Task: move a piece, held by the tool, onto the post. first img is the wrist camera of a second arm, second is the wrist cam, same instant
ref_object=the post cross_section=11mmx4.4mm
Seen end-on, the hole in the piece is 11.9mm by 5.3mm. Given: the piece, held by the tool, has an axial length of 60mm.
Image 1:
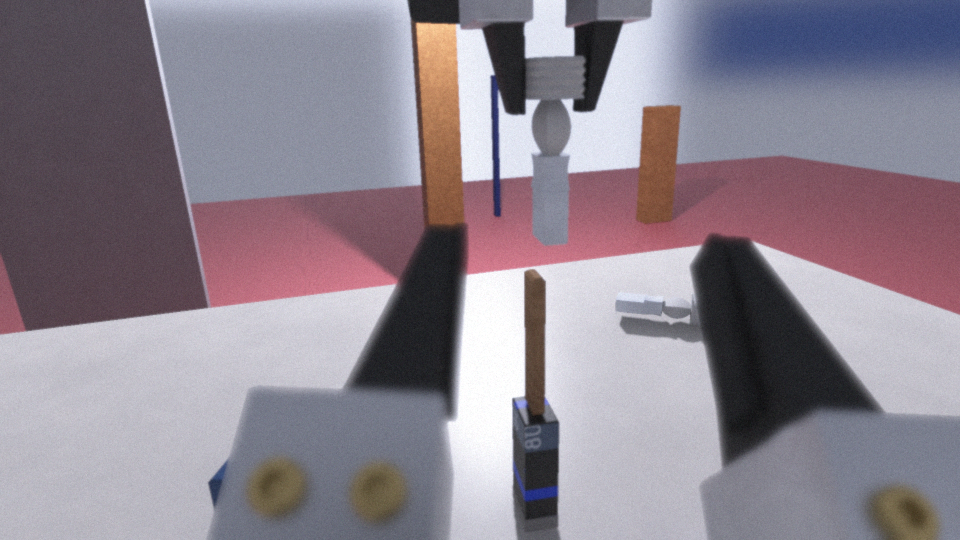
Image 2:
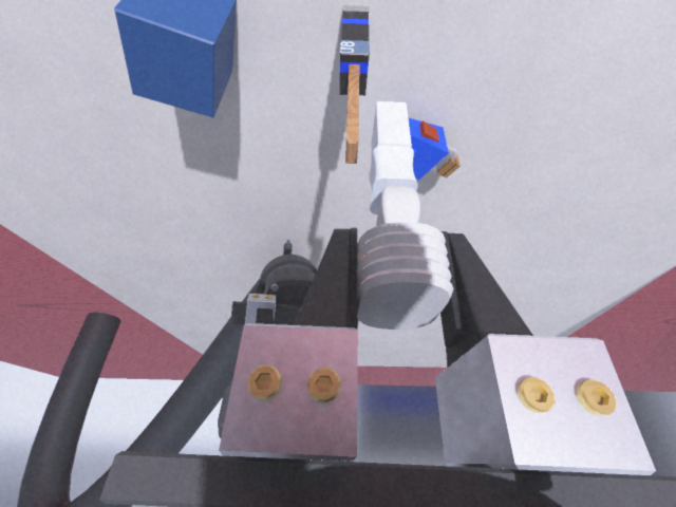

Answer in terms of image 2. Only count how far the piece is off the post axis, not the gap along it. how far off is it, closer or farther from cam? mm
closer, 15.6 mm

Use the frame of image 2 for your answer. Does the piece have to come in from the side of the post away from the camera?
No

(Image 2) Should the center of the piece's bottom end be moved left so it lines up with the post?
yes

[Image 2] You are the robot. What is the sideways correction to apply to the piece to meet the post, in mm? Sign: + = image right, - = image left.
-11.9 mm
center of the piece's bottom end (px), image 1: (549,239)
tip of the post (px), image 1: (534,273)
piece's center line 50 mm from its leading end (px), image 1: (550,91)
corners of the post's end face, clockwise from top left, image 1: (527,269), (534,268), (541,277), (535,278)
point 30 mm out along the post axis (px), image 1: (534,181)
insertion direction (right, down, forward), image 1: [0.03, 0.95, 0.32]
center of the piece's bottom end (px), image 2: (387,124)
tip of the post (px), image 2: (351,153)
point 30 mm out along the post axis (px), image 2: (350,219)
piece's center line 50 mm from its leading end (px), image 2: (397,266)
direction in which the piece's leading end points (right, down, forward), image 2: [0.04, -0.84, 0.54]
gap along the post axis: 6.1 mm
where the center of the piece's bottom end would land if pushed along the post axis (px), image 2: (386,112)
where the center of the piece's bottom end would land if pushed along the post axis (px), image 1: (549,255)
